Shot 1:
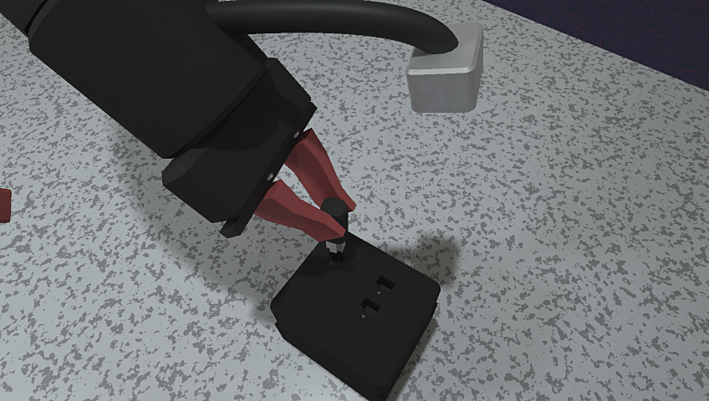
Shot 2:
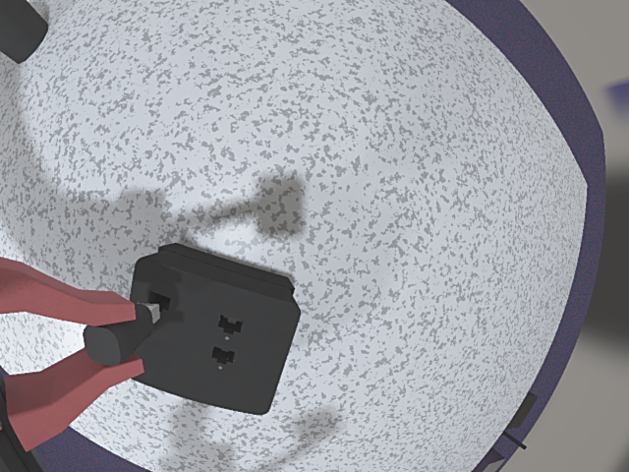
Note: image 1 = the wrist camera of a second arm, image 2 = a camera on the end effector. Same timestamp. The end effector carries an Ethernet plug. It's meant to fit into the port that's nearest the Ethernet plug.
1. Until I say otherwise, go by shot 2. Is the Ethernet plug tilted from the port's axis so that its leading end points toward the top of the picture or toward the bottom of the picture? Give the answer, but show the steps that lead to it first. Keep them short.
Leading end at (148, 310)
30 mm back along its center line: (121, 330)
If it were straight, that would be at (121, 334)
The difference has a component of 4.1 px toward the top of the picture
At about 2.51 px/mm, that's 4.1 / 2.51 = 1.6 mm
Its back end leans asin(1.6 / 30) = 3° that way, so its leading end points toward the bottom of the picture
=> down
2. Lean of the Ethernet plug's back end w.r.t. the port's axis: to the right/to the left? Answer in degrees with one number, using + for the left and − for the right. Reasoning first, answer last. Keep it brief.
Leading end at (148, 310)
30 mm back along its center line: (121, 330)
If it were straight, that would be at (121, 334)
The difference has a component of 1.1 px to the right
At about 2.15 px/mm, that's 1.1 / 2.15 = 0.5 mm
Its back end leans asin(0.5 / 30) = 1° that way, so its leading end points to the left
=> -1
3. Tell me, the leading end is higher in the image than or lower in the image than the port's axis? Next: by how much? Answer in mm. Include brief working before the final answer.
Leading end at (148, 310), port at (159, 300)
Gap along the axis ≈ 13.9 mm
Pushed straight in, it lands at (158, 301)
Its miss has a component of 1.1 px toward the bottom of the picture
Scale that way ≈ 1.84 px/mm
Offset = 1.1 / 1.84 = 0.6 mm
=> lower, 0.6 mm
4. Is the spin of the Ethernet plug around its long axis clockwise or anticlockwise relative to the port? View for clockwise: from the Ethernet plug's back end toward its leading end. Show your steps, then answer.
Across its leading end, its midline runs from (148, 301) to (149, 318)
Matched to the port, that would run from (150, 301) to (147, 318)
So it's rolled about 15° anticlockwise
=> anticlockwise
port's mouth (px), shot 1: (338, 254)
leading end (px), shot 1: (336, 246)
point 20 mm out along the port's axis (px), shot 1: (336, 241)
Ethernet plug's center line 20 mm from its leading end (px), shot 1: (334, 230)
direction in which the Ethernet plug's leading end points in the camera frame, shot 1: [0.00, 0.61, 0.79]
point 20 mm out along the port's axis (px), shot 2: (144, 313)
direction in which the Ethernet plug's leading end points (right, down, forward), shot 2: [-0.24, 0.01, 0.97]
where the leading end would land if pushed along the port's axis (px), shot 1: (337, 255)
